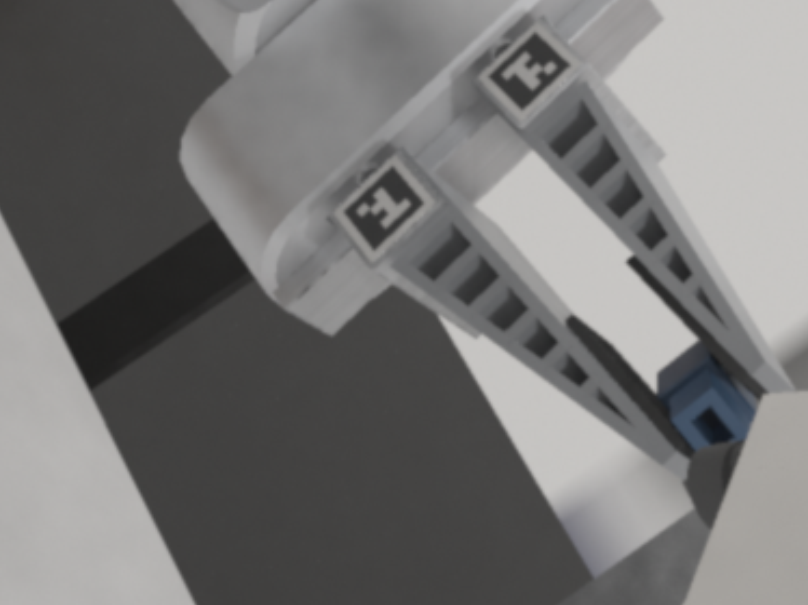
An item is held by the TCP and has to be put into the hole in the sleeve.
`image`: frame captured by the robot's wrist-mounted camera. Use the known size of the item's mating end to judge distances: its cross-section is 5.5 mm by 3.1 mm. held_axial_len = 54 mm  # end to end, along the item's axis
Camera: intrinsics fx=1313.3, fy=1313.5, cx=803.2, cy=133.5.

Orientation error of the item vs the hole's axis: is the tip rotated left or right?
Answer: left
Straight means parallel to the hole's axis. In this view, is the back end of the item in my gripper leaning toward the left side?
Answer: No
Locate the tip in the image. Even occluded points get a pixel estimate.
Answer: (698, 494)
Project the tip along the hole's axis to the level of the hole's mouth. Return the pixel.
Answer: (691, 433)
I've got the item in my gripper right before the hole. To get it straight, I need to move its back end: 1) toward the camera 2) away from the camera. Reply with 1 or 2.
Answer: 2
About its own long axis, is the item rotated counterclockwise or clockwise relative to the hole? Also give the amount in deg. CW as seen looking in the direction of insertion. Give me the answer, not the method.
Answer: clockwise, 11°
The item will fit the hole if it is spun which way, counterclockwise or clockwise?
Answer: counterclockwise
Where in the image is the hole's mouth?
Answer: (712, 429)
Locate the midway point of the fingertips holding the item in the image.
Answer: (803, 486)
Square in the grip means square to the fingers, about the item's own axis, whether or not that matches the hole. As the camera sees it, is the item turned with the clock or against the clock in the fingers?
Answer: against
